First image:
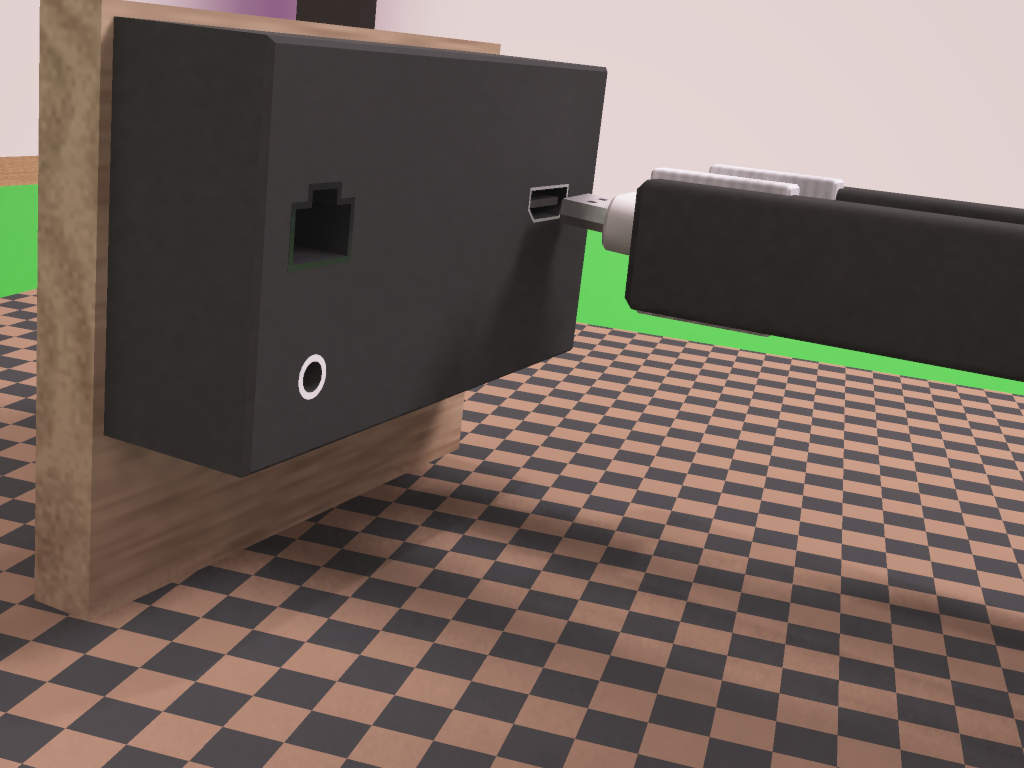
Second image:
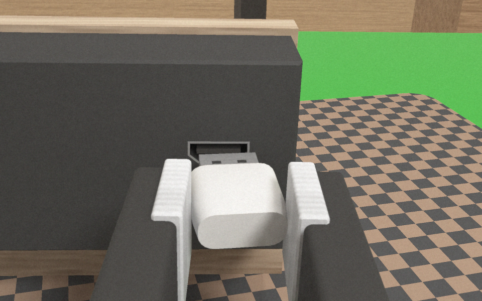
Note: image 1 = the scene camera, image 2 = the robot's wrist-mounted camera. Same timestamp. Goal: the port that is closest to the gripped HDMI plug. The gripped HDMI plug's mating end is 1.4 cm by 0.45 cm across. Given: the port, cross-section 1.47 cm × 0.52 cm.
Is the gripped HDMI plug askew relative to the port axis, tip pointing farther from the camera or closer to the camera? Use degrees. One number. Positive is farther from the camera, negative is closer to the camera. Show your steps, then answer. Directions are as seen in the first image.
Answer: If it were straight, the gripped HDMI plug would be seen about 66° from end-on
It's seen about 72° from end-on
Its back end leans 72 - 66 = 6° farther from the camera, so its tip points closer to the camera
Answer: -6
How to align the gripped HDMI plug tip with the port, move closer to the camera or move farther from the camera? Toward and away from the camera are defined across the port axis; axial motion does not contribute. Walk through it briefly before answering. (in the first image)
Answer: The first image: tip at x=572, y=208, port at x=548, y=203
The second image: tip at x=226, y=160, port at x=218, y=152
Let g be the gap along the axis, d the offset away from the first image's camera, and s the offset downward in the first image
s ≈ 0.1 mm
In the first image it looks 4.4 mm out along the axis: 0.91 g + 0.42 d = 4.4
In the second image it looks 2.0 mm across the axis (right is positive): 0.99 d - 0.16 s = 2.0
Solving: g = 3.9 mm, d = 2.0 mm
Answer: Closer
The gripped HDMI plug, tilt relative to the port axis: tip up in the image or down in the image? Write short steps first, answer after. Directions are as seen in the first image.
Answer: Tip at x=572, y=208
10 mm back along its center line: x=625, y=220
If it were straight, that would be at x=624, y=217
The difference has a component of 3.1 px down in the image
At about 5.81 px/mm, that's 3.1 / 5.81 = 0.5 mm
Its back end leans asin(0.5 / 10) = 3° that way, so its tip points up in the image
Answer: Up
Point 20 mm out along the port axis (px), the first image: x=653, y=221
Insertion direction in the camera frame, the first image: [-0.88, -0.22, 0.42]
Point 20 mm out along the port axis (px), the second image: x=219, y=191
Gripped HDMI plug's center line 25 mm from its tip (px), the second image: x=240, y=220
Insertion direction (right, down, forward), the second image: [-0.05, -0.44, 0.90]
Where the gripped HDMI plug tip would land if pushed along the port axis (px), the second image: x=226, y=153
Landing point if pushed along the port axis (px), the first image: x=552, y=204
